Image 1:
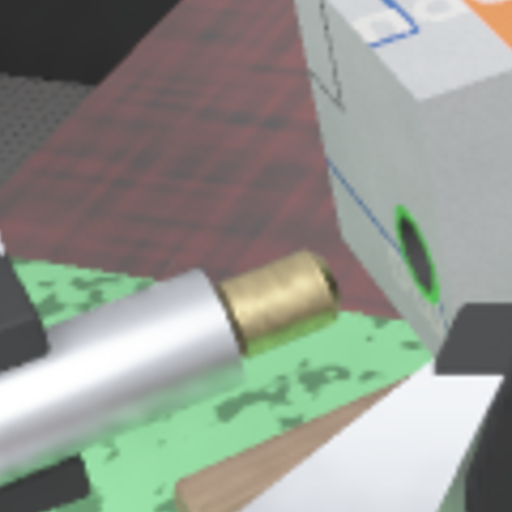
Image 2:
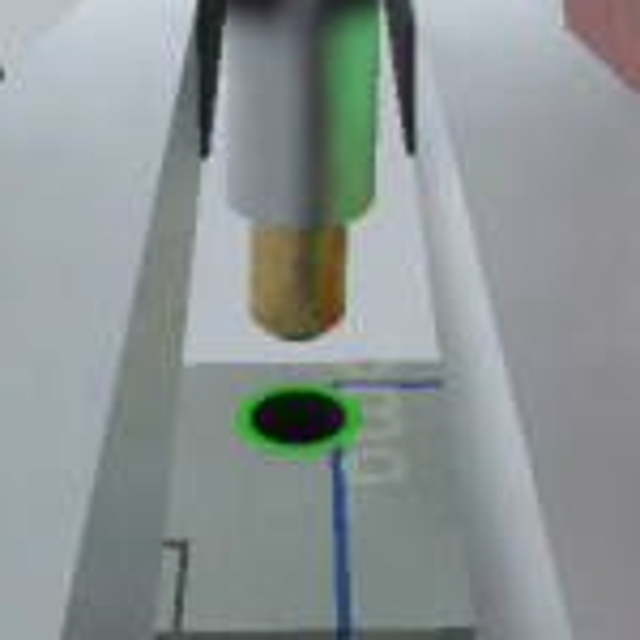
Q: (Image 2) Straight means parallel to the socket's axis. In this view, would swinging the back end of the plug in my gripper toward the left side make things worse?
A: No
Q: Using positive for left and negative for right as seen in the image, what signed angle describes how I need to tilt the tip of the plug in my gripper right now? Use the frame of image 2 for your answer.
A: -2.0°
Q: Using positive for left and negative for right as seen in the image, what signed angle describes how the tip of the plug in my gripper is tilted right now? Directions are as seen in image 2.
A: 2.0°
